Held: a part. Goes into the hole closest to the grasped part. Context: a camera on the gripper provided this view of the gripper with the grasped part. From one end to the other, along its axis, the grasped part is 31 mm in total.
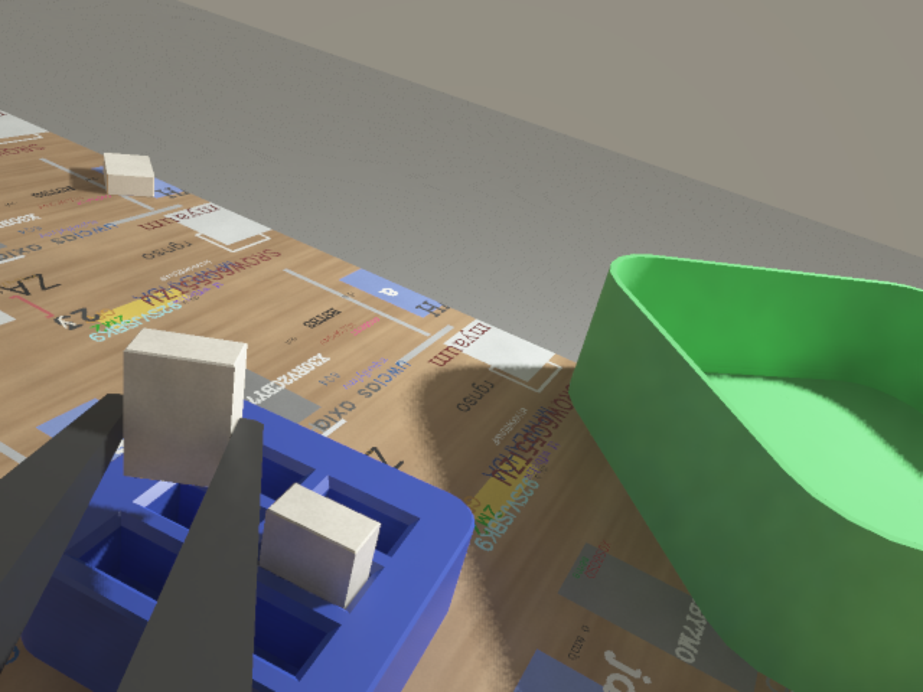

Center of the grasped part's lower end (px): [182, 469]
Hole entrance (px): [203, 506]
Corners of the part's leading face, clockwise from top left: [142, 450], [236, 462], [225, 489], [125, 476]
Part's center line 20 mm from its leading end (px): [185, 392]
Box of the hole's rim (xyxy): [145, 473, 260, 543]
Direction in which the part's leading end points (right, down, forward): [-0.18, 0.89, 0.42]
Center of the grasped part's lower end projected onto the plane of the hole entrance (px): [180, 510]
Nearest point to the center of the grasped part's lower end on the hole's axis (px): [207, 465]
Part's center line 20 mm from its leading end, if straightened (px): [187, 397]
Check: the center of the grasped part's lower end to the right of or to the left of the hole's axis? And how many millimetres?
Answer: Left, 5.2 mm
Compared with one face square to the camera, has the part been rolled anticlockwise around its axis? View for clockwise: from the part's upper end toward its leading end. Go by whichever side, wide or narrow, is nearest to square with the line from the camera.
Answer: No
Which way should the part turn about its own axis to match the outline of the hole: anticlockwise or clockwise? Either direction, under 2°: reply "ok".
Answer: Clockwise
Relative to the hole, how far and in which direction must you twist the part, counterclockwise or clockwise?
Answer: Twist it 23° clockwise.
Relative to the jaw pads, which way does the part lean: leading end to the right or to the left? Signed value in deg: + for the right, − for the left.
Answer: 4
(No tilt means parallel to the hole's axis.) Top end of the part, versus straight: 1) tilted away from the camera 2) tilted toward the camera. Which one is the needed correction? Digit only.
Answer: 2
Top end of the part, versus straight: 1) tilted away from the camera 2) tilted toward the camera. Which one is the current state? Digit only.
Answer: 1
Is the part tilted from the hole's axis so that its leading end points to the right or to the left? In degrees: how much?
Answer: Right, 1°
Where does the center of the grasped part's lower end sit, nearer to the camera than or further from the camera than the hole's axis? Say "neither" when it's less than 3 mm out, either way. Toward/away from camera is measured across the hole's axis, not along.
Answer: neither
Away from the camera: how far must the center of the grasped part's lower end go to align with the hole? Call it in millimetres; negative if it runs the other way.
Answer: 1.5
